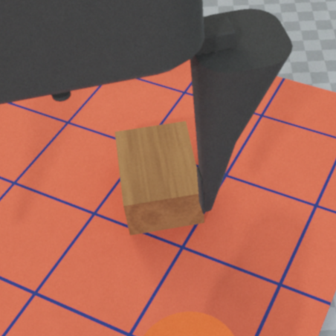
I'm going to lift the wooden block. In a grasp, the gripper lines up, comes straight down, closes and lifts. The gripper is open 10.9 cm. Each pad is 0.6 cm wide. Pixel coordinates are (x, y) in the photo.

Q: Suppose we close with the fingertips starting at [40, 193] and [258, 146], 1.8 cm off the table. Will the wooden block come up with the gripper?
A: Yes
